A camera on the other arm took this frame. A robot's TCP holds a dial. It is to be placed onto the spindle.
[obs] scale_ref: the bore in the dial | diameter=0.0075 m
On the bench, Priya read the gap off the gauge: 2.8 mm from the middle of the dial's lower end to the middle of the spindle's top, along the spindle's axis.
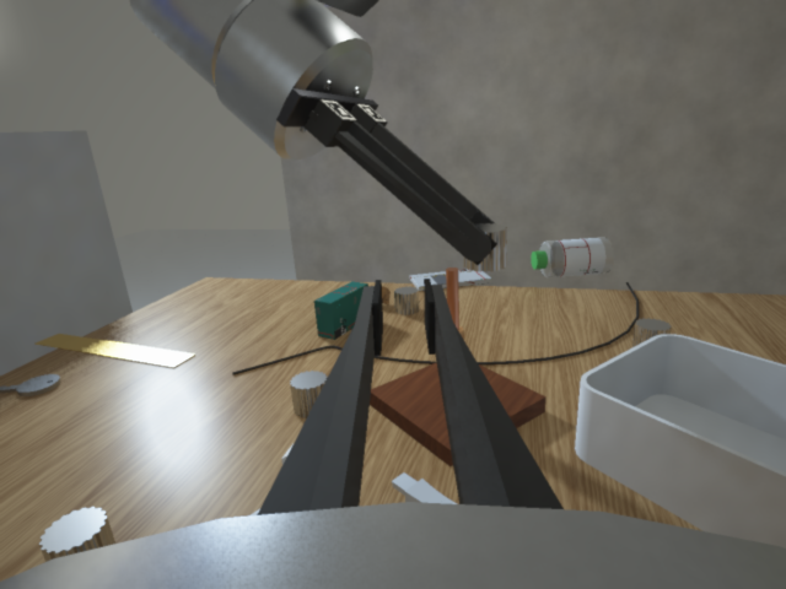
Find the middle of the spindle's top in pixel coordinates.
[452, 269]
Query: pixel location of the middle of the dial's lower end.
[484, 265]
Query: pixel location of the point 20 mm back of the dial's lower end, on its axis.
[484, 230]
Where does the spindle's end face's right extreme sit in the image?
[458, 269]
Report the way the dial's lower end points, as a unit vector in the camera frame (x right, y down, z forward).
[0.06, 0.94, 0.34]
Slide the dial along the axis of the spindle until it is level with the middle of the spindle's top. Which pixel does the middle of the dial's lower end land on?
[484, 270]
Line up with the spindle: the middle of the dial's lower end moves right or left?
Left
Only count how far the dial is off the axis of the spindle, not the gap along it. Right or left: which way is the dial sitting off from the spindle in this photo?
right
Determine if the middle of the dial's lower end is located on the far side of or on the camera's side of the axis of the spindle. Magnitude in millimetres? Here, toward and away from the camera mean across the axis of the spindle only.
Unclear from this view: probably between 6.0 mm to the camera's side and 5.0 mm to the far side. I'd look again from closer, or from another side.
